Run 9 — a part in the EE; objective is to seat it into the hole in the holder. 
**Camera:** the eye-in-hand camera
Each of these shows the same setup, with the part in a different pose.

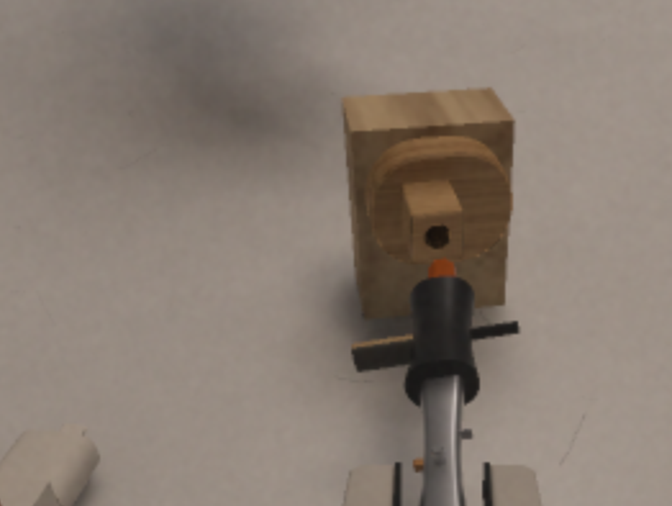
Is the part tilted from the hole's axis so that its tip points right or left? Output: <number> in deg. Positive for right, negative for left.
10
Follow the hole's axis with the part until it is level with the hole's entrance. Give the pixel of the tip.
(431, 239)

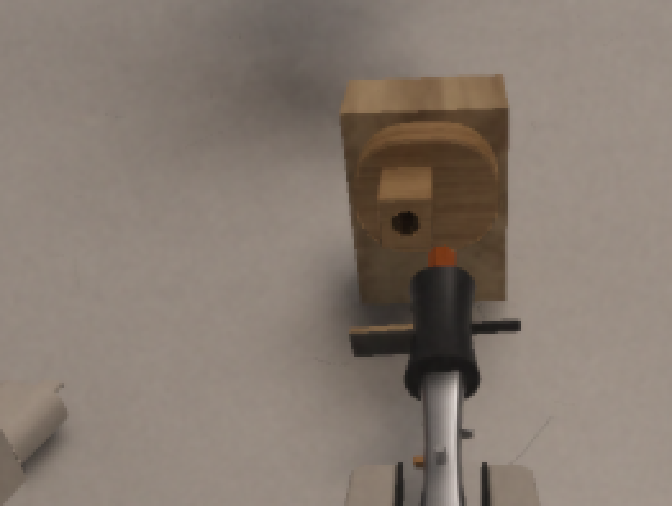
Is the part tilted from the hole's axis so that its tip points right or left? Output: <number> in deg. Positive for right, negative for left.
0
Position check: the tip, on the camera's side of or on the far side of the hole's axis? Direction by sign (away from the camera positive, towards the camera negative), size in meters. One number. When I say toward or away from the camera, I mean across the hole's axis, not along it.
0.001
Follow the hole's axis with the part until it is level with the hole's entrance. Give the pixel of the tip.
(442, 228)

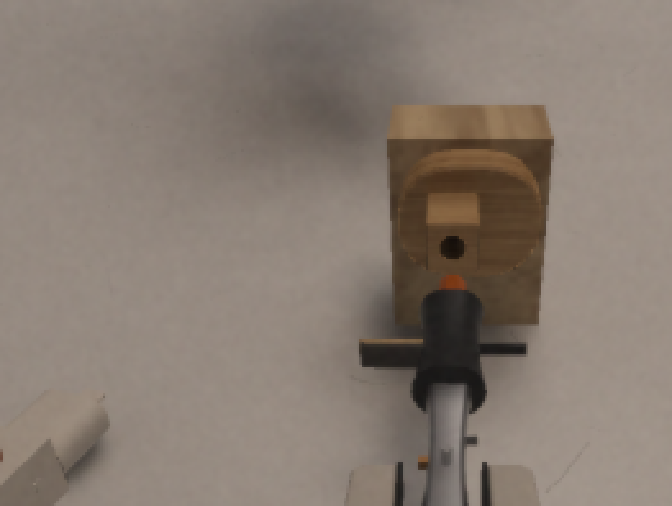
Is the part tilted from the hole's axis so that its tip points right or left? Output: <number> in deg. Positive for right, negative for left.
1
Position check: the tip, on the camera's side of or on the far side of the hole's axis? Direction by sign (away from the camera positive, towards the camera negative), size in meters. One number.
0.002
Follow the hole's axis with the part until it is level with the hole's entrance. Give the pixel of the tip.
(452, 257)

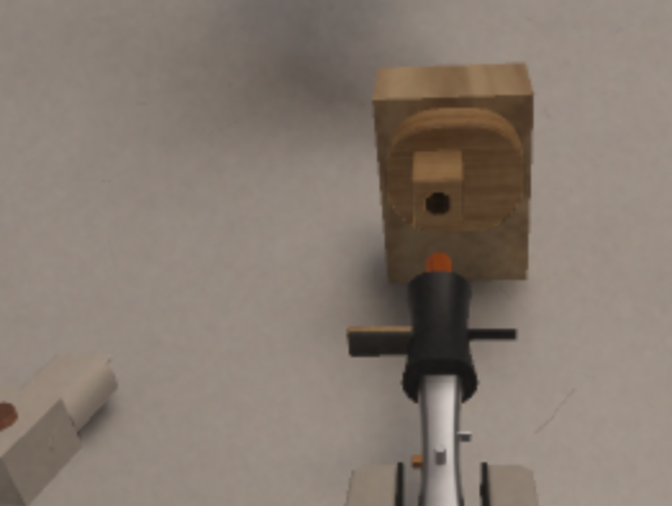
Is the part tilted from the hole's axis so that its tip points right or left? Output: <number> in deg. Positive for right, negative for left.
0
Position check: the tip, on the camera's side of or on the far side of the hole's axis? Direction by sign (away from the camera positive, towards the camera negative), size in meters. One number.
0.001
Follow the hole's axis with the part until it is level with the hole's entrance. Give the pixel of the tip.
(438, 210)

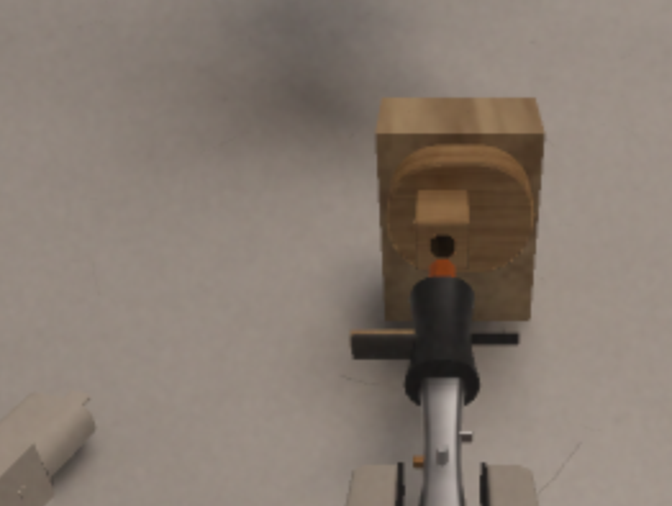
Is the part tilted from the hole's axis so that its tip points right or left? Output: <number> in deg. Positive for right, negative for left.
0
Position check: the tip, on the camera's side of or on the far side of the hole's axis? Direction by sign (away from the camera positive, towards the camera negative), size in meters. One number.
0.000
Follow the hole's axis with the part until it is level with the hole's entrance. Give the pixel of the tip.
(442, 247)

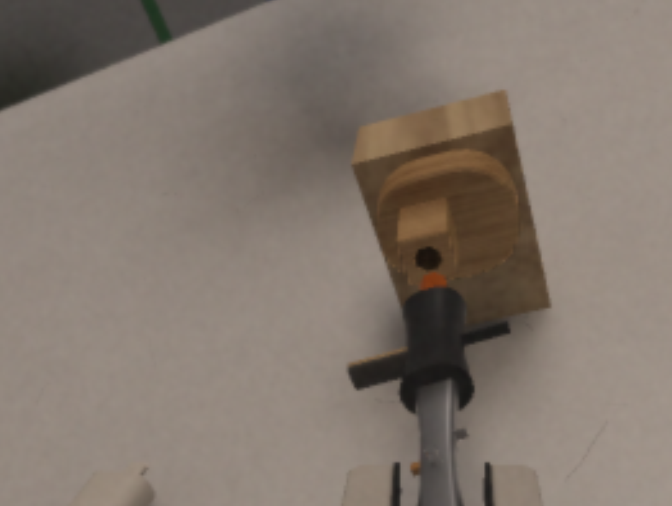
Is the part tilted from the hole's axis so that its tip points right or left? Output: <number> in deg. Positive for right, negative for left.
-1
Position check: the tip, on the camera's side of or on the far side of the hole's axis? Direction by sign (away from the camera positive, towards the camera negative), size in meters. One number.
-0.001
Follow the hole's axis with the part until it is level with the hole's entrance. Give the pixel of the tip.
(434, 256)

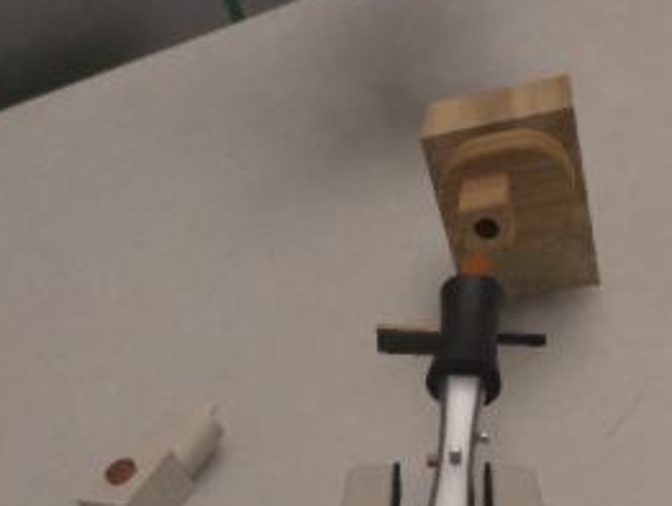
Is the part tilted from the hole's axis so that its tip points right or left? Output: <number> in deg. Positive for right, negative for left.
0
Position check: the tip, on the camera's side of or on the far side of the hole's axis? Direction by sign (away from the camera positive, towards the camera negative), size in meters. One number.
-0.005
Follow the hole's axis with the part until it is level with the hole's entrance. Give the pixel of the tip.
(481, 206)

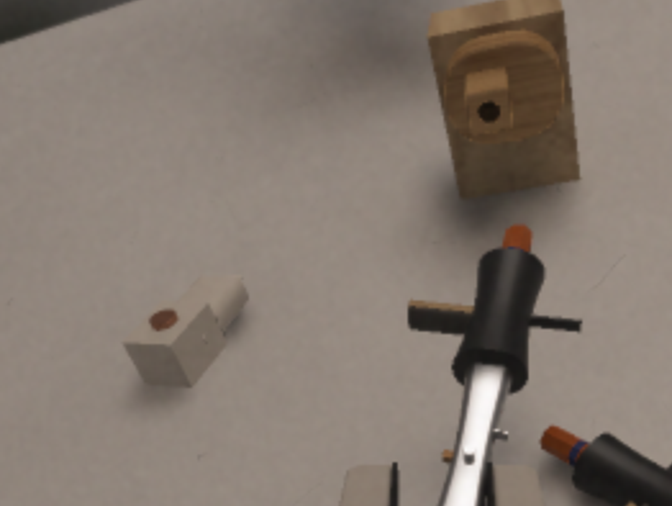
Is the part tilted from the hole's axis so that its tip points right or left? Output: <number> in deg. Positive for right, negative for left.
10
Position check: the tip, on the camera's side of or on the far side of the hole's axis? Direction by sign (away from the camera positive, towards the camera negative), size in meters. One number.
-0.003
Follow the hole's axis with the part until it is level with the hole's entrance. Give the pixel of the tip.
(508, 100)
